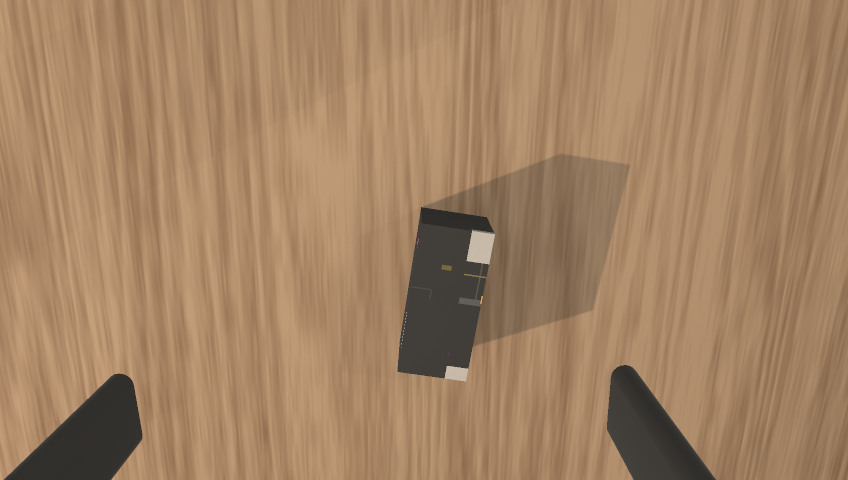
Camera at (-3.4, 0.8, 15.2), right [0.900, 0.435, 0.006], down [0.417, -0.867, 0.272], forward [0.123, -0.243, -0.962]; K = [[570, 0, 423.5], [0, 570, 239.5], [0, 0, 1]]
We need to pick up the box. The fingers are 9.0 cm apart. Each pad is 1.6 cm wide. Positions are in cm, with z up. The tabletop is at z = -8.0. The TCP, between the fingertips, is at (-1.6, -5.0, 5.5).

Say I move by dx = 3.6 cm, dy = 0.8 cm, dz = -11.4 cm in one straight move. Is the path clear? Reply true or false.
true

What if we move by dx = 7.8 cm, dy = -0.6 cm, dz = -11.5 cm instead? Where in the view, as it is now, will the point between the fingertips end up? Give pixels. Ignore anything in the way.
(566, 334)

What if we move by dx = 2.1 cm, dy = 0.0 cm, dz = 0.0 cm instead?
(470, 444)
